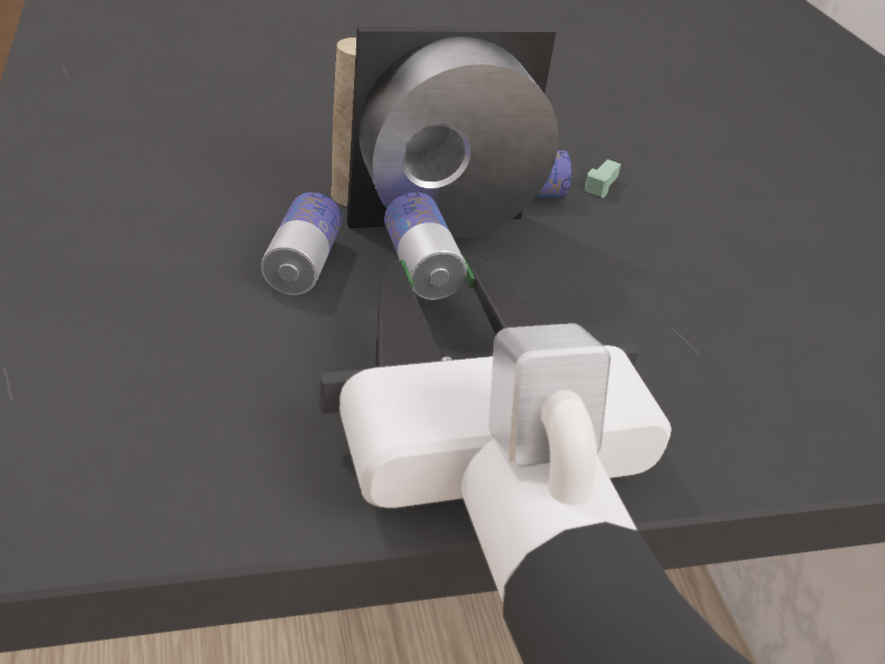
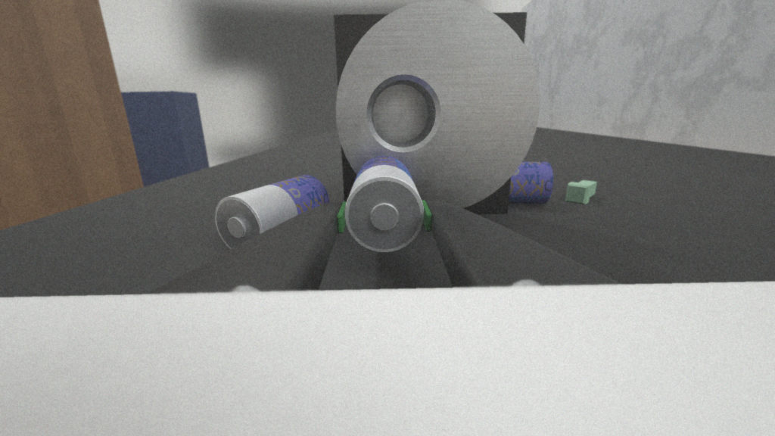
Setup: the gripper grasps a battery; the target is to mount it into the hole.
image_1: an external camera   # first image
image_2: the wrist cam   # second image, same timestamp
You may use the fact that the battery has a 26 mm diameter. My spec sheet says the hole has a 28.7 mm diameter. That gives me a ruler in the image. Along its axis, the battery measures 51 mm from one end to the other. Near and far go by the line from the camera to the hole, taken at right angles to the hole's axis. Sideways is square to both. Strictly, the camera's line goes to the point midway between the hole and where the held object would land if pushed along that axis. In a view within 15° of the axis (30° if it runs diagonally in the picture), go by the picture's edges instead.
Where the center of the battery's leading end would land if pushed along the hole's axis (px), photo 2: (383, 183)
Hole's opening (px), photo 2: (403, 114)
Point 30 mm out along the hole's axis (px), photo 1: (454, 190)
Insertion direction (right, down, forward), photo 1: [-0.27, -0.62, 0.74]
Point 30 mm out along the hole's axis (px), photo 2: (408, 115)
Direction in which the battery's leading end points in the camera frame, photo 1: [-0.27, -0.62, 0.74]
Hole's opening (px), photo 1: (436, 156)
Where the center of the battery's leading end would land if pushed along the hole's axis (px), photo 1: (410, 215)
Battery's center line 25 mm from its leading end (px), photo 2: (384, 197)
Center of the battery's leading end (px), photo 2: (383, 183)
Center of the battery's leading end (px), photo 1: (411, 215)

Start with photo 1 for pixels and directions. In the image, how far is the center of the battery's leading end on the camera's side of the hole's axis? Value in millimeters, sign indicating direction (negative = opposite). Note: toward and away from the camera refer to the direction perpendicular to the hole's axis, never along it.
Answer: -22.6

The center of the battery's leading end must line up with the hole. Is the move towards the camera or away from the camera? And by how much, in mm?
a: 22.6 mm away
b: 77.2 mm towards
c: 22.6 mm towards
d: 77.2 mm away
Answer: c
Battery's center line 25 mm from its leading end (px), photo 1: (424, 244)
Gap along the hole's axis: 0.1 mm

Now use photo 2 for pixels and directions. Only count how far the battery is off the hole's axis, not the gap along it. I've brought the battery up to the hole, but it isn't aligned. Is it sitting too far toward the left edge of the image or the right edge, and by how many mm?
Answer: The left edge, 8.8 mm

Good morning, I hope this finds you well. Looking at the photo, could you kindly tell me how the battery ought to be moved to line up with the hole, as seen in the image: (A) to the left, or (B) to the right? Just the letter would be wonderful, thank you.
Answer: B
